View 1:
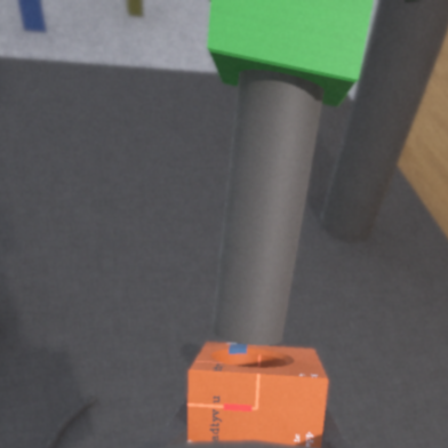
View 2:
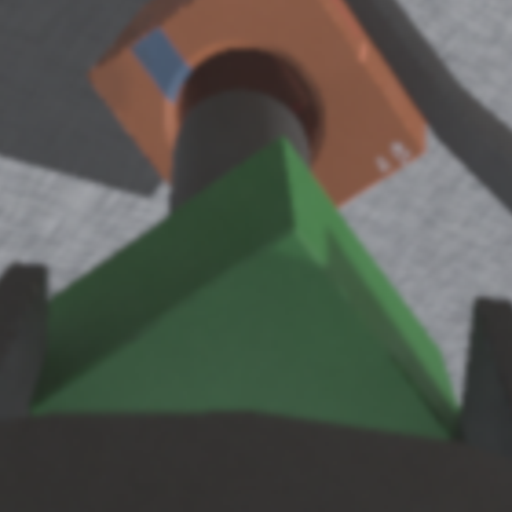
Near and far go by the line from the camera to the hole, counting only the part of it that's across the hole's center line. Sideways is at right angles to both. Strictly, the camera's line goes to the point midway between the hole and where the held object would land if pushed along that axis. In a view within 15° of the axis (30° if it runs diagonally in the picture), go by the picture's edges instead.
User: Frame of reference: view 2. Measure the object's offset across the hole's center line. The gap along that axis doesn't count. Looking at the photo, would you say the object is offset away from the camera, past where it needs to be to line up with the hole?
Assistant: Yes

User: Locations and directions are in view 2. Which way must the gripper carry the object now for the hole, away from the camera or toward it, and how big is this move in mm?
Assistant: Toward the camera, 3.5 mm.

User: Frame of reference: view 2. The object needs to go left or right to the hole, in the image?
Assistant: Left

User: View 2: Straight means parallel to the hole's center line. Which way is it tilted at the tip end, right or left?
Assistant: left

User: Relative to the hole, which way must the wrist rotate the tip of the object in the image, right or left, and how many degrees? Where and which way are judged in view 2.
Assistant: Right, 7.0 degrees

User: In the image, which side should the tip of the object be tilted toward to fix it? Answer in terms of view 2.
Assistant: Right
